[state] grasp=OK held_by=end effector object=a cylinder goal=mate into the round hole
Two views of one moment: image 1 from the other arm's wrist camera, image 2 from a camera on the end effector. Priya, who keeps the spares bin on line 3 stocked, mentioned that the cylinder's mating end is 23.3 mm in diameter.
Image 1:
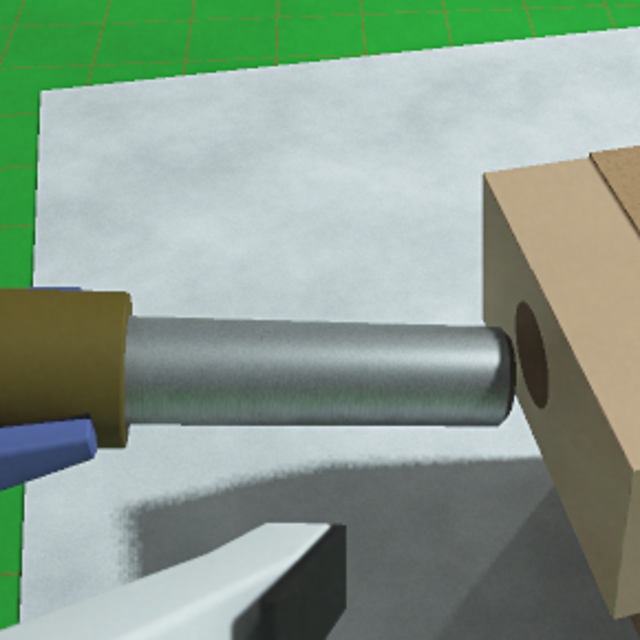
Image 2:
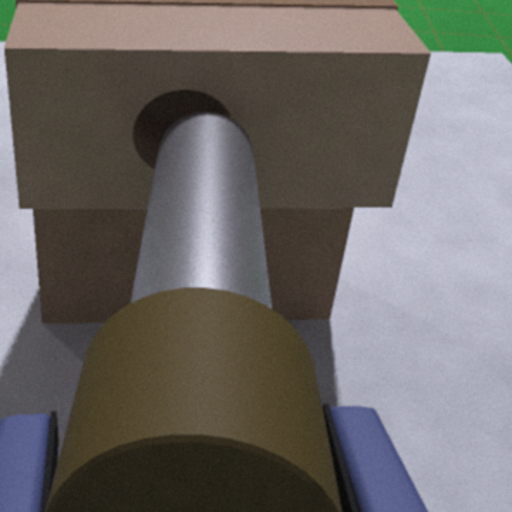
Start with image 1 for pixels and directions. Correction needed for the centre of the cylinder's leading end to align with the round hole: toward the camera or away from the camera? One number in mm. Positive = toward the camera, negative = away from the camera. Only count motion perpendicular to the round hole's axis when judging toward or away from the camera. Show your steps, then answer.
Image 1: tip at (505, 376), round hole at (531, 355)
Image 2: tip at (205, 152), round hole at (183, 134)
Let g be the gap along the axis, d the offset away from image 1's camera, and s the offset downward in image 1
s ≈ 3.8 mm
In image 1 it looks 6.9 mm out along the axis: 0.97 g + 0.24 d = 6.9
In image 2 it looks 4.9 mm across the axis (right is positive): -0.81 d + 0.58 s = 4.9
Solving: g = 7.9 mm, d = -3.3 mm
Answer: -3.3

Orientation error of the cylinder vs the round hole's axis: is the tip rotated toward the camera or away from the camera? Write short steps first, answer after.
If it were straight, the cylinder would be seen about 77° from end-on
It's seen about 76° from end-on
Its tail end leans 77 - 76 = 1° toward the camera, so its tip points away from the camera
Answer: away

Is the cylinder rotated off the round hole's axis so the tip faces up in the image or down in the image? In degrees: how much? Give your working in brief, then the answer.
Tip at (505, 376)
50 mm back along its center line: (286, 373)
If it were straight, that would be at (289, 418)
The difference has a component of 45.2 px up in the image
At about 4.52 px/mm, that's 45.2 / 4.52 = 10.0 mm
Its tail end leans asin(10.0 / 50) = 12° that way, so its tip points down in the image
Answer: down, 12°
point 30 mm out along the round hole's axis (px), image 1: (407, 378)
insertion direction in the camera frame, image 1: [0.95, -0.18, 0.25]
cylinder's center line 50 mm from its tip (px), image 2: (202, 260)
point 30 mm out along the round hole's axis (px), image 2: (192, 206)
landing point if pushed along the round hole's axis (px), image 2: (202, 135)
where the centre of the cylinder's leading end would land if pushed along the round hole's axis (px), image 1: (537, 370)

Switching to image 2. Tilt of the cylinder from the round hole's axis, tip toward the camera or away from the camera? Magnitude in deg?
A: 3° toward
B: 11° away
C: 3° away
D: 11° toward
B
